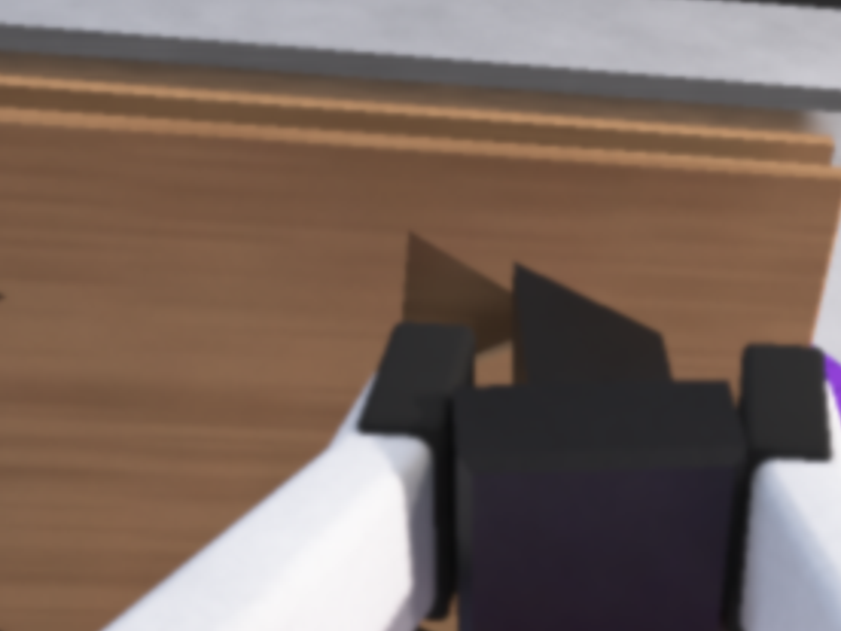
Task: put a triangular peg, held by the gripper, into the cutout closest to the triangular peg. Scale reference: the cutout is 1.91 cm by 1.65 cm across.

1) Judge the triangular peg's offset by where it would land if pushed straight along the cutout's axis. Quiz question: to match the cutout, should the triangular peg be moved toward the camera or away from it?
Away from it

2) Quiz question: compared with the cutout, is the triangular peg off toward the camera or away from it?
Toward it

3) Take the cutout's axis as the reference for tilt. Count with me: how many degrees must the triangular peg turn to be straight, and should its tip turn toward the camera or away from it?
2 degrees, away from the camera.

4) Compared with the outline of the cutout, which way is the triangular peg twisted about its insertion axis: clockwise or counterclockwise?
It's twisted counterclockwise.

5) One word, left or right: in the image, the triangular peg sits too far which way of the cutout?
right
